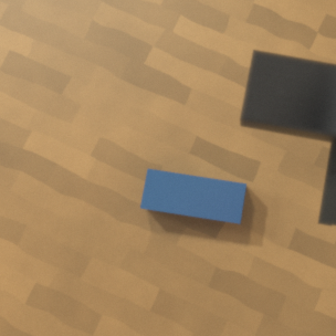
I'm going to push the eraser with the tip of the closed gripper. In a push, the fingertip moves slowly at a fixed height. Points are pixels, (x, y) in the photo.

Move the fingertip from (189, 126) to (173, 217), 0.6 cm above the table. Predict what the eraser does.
It slides, and turns counterclockwise by about 55° (seen from above).
